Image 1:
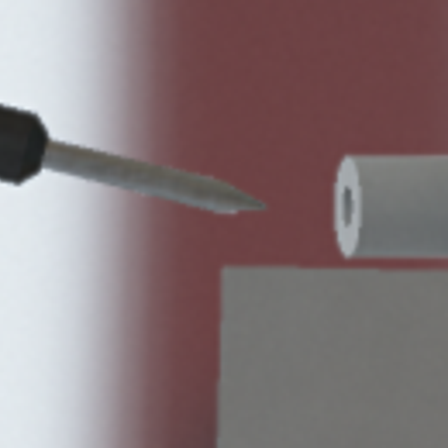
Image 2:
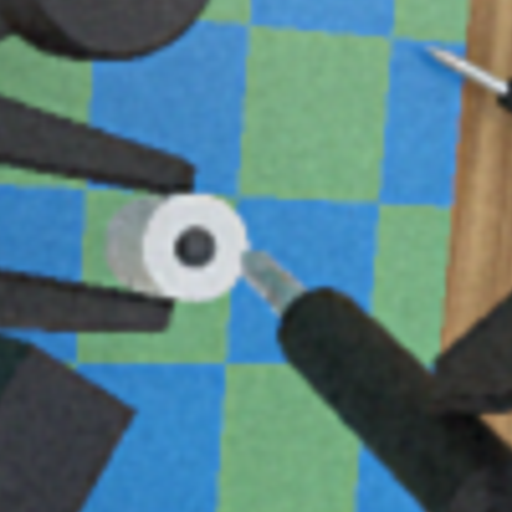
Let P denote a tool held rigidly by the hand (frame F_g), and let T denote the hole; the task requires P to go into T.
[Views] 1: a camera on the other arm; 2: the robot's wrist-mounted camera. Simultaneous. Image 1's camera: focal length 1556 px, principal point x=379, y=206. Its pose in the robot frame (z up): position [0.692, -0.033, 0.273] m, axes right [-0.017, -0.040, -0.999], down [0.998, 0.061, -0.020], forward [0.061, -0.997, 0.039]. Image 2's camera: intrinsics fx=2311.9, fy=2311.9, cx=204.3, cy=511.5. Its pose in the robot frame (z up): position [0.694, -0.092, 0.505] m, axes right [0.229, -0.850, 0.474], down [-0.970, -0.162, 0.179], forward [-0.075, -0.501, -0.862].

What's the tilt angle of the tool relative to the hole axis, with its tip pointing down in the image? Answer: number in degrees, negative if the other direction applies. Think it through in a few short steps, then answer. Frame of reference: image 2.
Tip at x=242, y=252
50 mm back along its center line: x=396, y=407
If it were straight, that would be at x=363, y=259
The difference has a component of 149.7 px down in the image
At about 11.81 px/mm, that's 149.7 / 11.81 = 12.7 mm
Its rear end leans asin(12.7 / 50) = 15° that way, so its tip points up in the image
Answer: -15
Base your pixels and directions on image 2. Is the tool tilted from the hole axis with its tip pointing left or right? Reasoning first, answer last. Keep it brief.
Tip at x=242, y=252
50 mm back along its center line: x=396, y=407
If it were straight, that would be at x=363, y=259
The difference has a component of 39.9 px right
At about 11.41 px/mm, that's 39.9 / 11.41 = 3.5 mm
Its rear end leans asin(3.5 / 50) = 4° that way, so its tip points left
Answer: left
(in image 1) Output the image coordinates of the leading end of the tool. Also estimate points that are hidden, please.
x=266, y=207
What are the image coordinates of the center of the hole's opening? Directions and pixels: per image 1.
x=347, y=206
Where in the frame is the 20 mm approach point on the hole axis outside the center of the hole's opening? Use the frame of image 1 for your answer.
x=174, y=206
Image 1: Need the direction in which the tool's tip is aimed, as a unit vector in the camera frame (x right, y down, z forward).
[0.96, 0.24, 0.15]
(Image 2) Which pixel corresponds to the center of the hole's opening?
x=195, y=247
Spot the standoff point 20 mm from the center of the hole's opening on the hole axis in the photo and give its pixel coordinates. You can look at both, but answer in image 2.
x=232, y=249
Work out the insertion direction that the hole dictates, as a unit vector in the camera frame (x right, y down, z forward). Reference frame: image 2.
[-0.19, -0.12, 0.97]
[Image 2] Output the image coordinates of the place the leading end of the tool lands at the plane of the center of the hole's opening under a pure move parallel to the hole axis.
x=226, y=251
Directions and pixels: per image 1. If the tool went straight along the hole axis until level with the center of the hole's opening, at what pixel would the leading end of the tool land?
x=340, y=207
